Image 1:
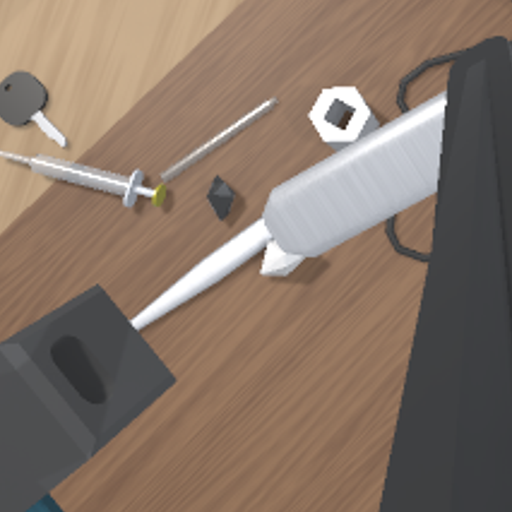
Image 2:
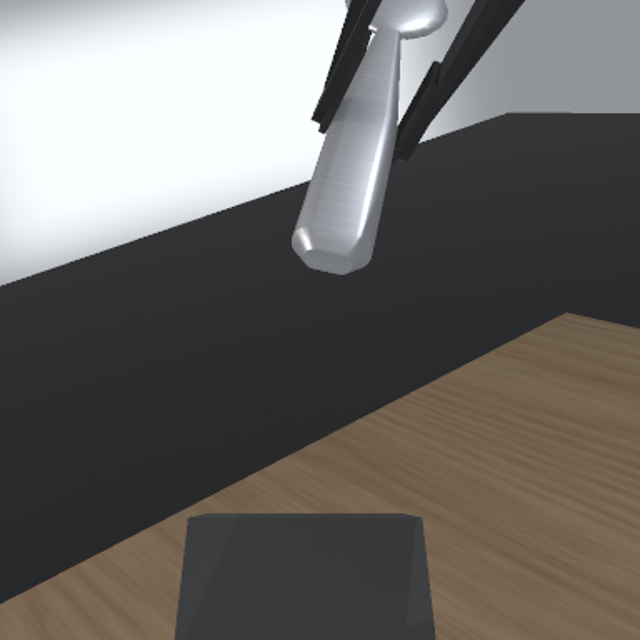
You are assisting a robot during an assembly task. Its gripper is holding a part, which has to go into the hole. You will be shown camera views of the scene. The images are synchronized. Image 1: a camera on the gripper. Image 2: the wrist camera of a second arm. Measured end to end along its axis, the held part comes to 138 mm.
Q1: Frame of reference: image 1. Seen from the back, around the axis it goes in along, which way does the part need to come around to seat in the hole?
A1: Clockwise
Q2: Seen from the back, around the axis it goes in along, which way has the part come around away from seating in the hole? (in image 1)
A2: Counterclockwise
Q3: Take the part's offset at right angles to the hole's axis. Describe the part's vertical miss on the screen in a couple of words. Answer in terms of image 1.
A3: Too far down
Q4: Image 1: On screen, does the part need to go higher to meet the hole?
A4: Yes
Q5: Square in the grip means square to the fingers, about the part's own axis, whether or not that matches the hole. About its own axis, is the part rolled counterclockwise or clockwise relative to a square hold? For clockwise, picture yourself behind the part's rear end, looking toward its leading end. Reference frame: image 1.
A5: clockwise
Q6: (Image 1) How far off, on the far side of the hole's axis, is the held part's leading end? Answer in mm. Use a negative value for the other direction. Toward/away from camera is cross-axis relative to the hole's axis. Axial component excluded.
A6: -1.8
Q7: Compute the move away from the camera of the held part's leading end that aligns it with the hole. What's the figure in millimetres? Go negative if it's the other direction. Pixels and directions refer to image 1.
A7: 1.8
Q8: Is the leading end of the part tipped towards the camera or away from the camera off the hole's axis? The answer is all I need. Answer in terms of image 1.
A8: towards
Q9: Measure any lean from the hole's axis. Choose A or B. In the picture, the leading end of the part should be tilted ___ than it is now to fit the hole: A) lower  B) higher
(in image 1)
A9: A
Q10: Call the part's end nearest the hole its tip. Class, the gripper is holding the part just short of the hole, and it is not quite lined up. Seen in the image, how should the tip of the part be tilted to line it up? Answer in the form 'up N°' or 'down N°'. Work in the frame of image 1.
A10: down 10°
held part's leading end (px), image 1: (276, 232)
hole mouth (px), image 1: (83, 369)
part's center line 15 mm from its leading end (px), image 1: (346, 194)
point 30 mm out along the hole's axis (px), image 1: (179, 285)
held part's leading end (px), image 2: (327, 261)
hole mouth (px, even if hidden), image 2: (302, 551)
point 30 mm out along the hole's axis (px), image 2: (302, 374)
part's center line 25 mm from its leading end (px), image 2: (348, 184)
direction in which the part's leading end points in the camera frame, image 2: [-0.18, 0.53, -0.83]
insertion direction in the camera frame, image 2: [0.00, 0.59, -0.80]
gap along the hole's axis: 54.2 mm
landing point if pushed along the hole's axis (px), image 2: (335, 544)
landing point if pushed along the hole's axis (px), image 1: (91, 390)
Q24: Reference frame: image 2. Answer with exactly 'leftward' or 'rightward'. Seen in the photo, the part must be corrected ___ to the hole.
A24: leftward
